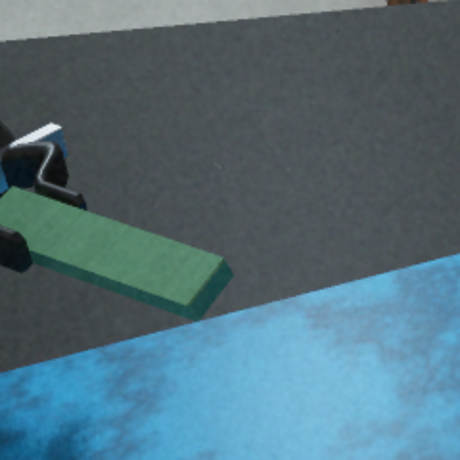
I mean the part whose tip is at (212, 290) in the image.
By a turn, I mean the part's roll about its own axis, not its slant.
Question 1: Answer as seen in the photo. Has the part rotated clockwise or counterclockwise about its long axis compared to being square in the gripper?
counterclockwise
